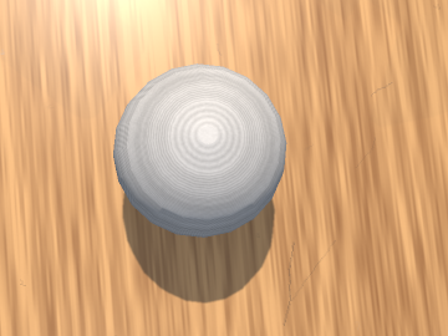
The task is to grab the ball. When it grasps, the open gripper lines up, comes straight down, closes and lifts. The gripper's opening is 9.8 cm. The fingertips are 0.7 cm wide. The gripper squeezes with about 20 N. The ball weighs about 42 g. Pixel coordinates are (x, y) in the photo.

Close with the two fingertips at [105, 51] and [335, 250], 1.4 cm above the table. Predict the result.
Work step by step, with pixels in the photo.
Way in: clear.
The fingers overlap it by 3.7 cm from their tips.
Width at the pads: 5.0 cm
Once gripped, the pads press on it head-on.
Weight: about 42 g
Center of mass: [198, 151], 0.7 cm horizontally from the middle of where it's gripped
The pads can hold that.
Answer: It's held firmly, and lifts cleanly.
